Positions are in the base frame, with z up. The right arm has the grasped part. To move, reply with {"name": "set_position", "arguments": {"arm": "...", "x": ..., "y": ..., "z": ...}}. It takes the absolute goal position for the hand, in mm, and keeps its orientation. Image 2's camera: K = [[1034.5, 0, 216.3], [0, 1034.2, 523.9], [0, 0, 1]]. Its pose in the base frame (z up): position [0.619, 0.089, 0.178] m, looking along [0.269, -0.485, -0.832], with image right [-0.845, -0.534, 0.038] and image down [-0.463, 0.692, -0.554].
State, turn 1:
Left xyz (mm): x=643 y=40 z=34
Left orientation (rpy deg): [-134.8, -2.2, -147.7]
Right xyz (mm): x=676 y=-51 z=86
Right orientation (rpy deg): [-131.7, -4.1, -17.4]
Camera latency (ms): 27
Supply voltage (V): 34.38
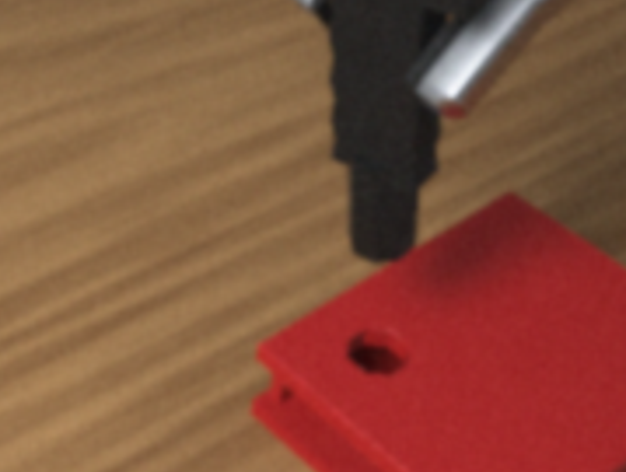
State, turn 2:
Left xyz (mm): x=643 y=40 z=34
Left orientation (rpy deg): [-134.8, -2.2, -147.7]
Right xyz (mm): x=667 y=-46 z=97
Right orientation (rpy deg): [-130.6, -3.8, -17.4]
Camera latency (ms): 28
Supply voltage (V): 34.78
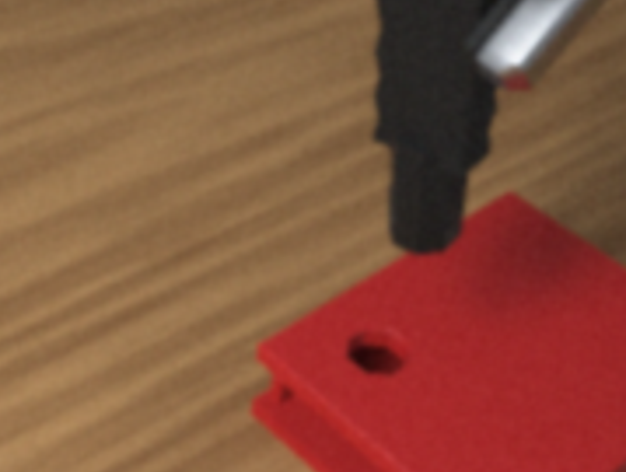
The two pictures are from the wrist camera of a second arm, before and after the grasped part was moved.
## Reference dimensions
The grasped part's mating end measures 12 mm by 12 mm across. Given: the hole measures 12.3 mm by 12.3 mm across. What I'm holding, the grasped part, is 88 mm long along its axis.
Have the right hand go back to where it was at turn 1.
{"name": "set_position", "arguments": {"arm": "right", "x": 676, "y": -51, "z": 86}}
